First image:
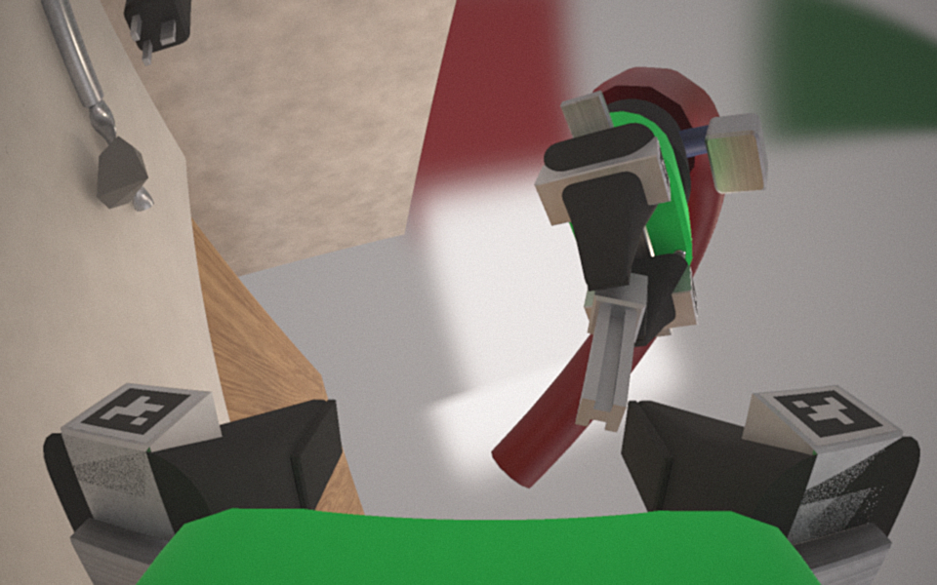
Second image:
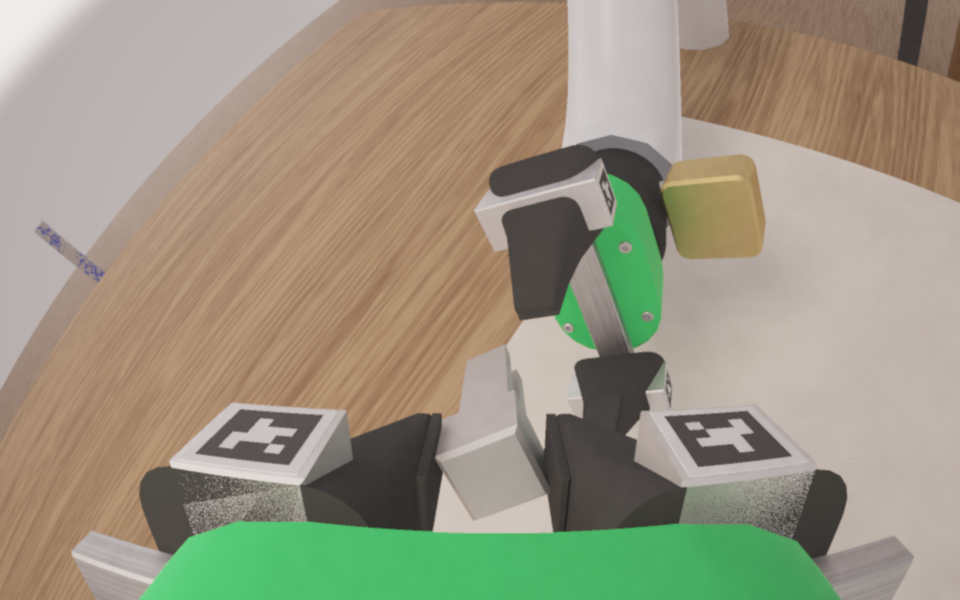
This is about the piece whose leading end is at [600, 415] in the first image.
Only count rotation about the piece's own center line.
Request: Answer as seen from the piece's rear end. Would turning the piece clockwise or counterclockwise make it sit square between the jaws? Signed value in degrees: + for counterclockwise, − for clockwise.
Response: -25.1
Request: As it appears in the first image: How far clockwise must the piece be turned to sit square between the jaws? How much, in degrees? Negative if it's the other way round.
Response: -25.1
